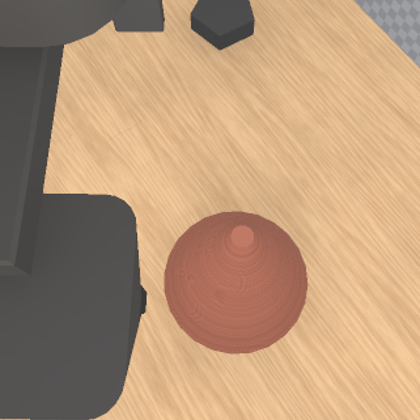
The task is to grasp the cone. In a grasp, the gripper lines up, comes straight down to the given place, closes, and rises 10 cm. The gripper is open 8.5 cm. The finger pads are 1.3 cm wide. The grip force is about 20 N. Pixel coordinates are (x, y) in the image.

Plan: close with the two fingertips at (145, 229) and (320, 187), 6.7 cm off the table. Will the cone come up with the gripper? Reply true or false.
false
